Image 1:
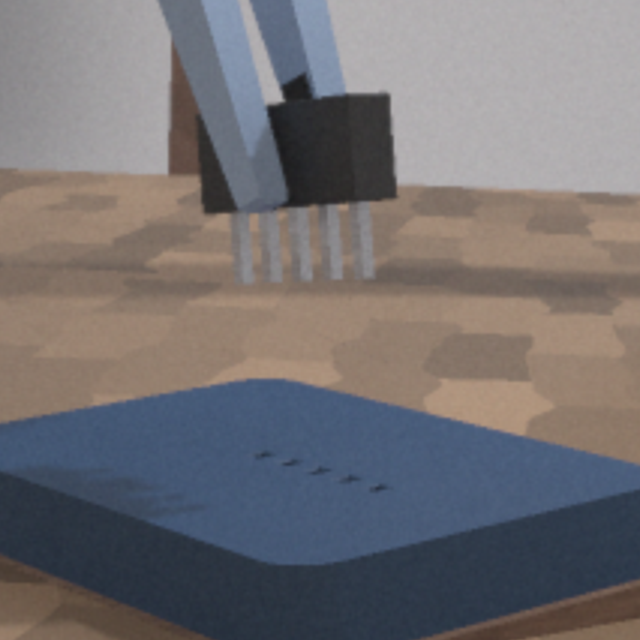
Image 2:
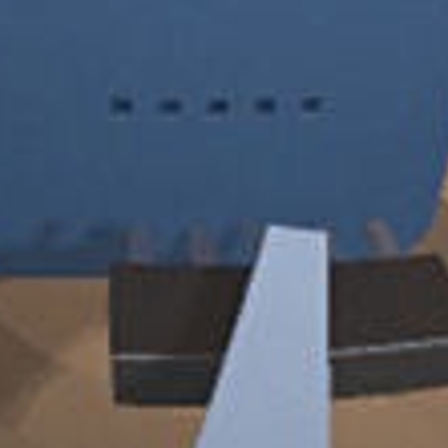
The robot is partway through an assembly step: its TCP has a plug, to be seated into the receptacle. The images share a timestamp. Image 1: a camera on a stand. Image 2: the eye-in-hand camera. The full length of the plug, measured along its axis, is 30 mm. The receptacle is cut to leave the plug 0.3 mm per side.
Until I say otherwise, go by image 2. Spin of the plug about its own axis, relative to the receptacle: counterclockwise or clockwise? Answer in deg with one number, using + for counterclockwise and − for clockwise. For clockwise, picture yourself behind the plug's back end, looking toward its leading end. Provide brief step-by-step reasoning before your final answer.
Across its leading end, its midline runs from (130, 230) to (382, 226)
Matched to the receptacle, that would run from (130, 225) to (382, 230)
So it's rolled about 3° counterclockwise
Answer: 3
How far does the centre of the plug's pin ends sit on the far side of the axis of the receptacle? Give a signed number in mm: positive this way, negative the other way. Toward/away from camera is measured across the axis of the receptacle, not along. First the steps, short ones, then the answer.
Image 2: leading end at (259, 231), receptacle at (218, 109)
Image 1: leading end at (302, 281), receptacle at (316, 470)
Let g be the gap along the axis, d the offset away from image 2's camera, and s the offset to the right in image 2
s ≈ -2.3 mm
In image 2 it looks 18.5 mm out along the axis: 0.6 g + 0.8 d + 0.01 s = 18.5
In image 1 it looks 31.7 mm out along the axis: 0.97 g - 0.21 d - 0.11 s = 31.7
Solving: g = 32.2 mm, d = -1.0 mm
Answer: -1.0
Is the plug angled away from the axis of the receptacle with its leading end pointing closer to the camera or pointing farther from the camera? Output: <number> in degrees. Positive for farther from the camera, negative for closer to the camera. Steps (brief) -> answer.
Leading end at (259, 231)
10 mm back along its center line: (272, 275)
If it were straight, that would be at (282, 277)
The difference has a component of 5.3 px closer to the camera
At about 4.99 px/mm, that's 5.3 / 4.99 = 1.1 mm
Its back end leans asin(1.1 / 10) = 6° that way, so its leading end points farther from the camera
Answer: 6
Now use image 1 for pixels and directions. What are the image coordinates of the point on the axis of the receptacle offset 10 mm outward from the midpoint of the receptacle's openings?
(315, 412)
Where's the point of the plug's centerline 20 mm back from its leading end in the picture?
(293, 162)
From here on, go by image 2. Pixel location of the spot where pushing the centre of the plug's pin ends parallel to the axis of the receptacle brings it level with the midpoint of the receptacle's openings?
(202, 109)
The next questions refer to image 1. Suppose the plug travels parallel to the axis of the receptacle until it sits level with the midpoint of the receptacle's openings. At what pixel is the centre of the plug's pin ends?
(307, 467)
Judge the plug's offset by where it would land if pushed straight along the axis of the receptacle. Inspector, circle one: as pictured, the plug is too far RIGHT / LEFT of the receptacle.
Left
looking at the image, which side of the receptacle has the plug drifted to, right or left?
left
